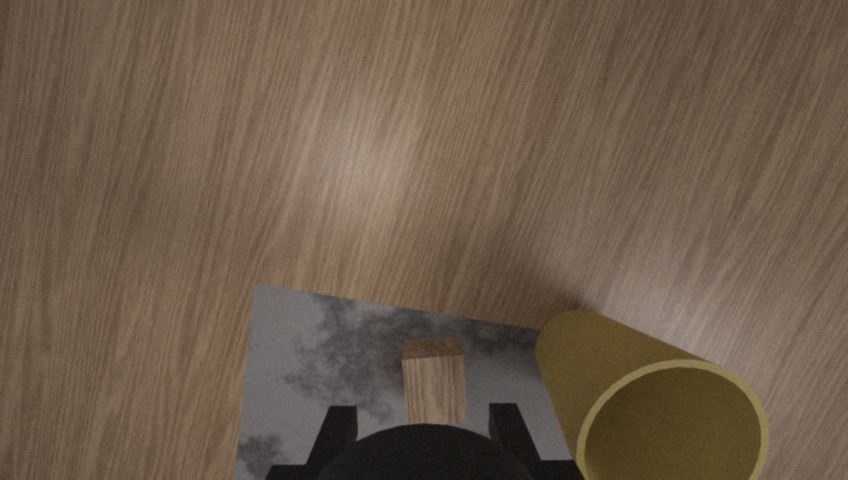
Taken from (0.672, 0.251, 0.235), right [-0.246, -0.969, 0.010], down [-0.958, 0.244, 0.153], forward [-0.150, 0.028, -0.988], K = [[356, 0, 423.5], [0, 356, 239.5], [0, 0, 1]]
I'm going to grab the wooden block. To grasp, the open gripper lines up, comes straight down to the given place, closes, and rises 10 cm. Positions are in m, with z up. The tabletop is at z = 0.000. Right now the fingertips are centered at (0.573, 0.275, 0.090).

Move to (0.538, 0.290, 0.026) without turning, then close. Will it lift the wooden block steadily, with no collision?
No

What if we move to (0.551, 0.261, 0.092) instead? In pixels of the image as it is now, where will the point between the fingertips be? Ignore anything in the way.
(464, 455)

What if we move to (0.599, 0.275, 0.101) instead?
(406, 378)

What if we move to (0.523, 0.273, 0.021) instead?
(443, 416)
